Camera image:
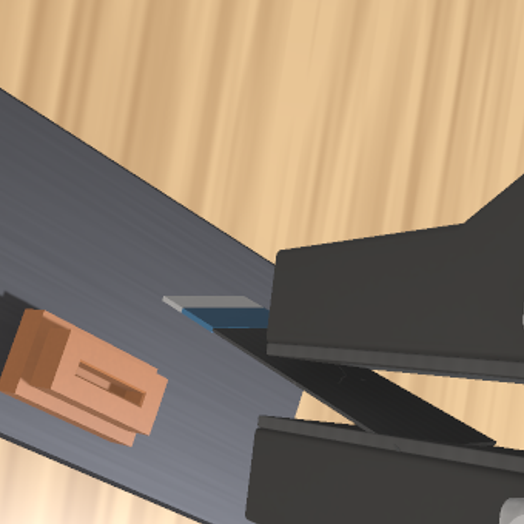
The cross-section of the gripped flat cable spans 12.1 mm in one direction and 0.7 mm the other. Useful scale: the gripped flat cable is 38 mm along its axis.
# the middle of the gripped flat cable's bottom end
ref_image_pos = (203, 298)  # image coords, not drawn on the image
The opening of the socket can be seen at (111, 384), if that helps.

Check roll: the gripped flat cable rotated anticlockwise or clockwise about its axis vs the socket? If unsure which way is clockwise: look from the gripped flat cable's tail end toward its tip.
anticlockwise
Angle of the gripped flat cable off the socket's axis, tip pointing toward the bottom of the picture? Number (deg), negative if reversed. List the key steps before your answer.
Tip at (203, 298)
30 mm back along its center line: (385, 408)
If it were straight, that would be at (433, 306)
The difference has a component of 106.1 px toward the bottom of the picture
At about 10.09 px/mm, that's 106.1 / 10.09 = 10.5 mm
Its tail end leans asin(10.5 / 30) = 20° that way, so its tip points toward the top of the picture
Answer: -20
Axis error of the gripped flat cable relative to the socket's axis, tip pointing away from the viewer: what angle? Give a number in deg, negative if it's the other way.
6
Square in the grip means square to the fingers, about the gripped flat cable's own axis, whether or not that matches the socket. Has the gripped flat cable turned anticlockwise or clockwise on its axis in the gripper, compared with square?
anticlockwise
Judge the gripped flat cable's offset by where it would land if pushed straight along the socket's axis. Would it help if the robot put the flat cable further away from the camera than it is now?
Yes
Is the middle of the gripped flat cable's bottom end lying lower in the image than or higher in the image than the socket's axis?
higher
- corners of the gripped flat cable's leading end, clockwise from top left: (163, 295), (243, 295), (242, 300), (162, 300)
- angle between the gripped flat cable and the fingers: 21°
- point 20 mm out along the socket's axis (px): (214, 399)
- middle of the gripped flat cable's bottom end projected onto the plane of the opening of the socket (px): (88, 294)
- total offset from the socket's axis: 14.2 mm
